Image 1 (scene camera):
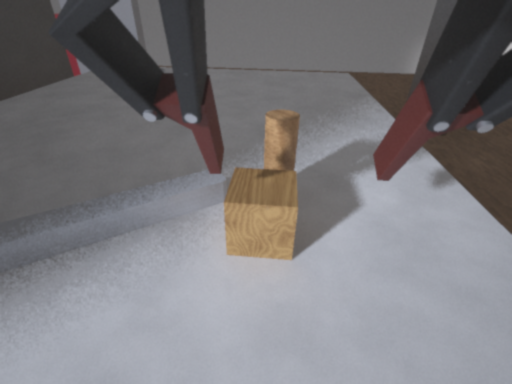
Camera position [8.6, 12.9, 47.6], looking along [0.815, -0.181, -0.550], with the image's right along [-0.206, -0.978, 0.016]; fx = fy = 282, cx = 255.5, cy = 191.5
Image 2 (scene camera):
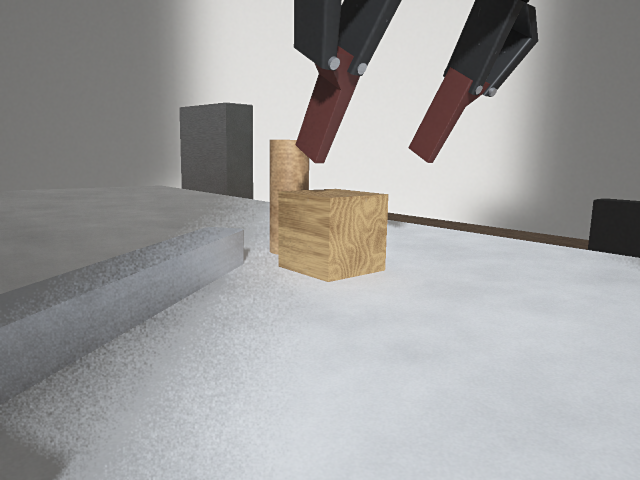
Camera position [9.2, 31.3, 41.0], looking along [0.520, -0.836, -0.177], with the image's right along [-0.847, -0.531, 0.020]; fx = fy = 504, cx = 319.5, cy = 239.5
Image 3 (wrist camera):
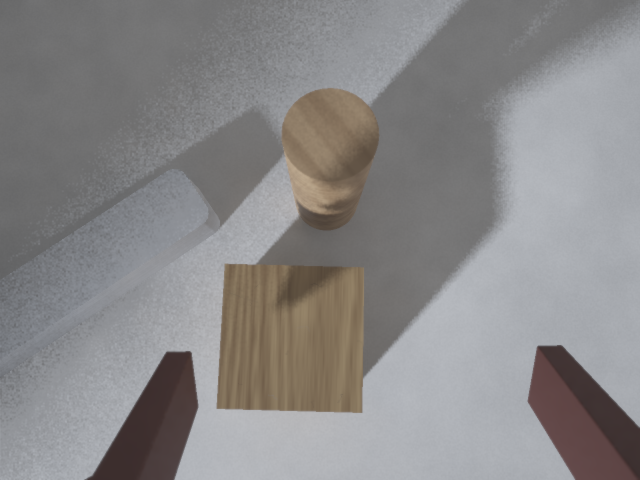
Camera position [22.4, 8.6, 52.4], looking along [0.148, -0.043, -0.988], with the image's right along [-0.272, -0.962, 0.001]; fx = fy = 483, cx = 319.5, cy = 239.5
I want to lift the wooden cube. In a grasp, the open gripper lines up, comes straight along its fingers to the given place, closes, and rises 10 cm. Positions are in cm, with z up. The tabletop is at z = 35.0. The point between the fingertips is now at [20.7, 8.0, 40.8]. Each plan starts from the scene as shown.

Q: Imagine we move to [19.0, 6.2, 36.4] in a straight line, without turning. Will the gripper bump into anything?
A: Yes

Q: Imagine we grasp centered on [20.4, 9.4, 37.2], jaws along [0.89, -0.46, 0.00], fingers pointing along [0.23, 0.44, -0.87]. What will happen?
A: It's held firmly, and lifts cleanly.

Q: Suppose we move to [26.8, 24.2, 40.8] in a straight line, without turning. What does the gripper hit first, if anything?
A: Nothing

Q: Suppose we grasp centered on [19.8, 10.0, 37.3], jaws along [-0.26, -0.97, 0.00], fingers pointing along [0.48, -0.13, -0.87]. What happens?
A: It's held firmly, and lifts cleanly.

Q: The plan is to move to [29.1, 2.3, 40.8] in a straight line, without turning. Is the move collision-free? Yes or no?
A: No

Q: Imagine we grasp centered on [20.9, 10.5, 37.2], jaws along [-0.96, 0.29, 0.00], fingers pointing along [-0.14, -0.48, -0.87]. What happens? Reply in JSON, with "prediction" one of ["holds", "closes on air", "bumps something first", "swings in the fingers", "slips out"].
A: {"prediction": "holds"}

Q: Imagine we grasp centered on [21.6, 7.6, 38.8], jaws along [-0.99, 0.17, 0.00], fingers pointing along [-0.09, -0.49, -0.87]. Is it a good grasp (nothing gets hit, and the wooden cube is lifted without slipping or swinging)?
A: No

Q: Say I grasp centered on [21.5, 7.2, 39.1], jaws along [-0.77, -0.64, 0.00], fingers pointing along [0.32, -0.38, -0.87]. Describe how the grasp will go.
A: A finger hits the wooden cube on the way in.

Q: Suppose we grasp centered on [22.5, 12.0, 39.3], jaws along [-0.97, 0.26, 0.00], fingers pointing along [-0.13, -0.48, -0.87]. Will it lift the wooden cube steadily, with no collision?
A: No

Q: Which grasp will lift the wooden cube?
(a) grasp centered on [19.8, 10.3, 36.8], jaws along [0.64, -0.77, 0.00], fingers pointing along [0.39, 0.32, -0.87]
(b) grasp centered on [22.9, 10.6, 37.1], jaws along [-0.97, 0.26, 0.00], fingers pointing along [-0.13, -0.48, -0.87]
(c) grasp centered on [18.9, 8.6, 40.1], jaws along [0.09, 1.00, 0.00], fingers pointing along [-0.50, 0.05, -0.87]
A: (b)
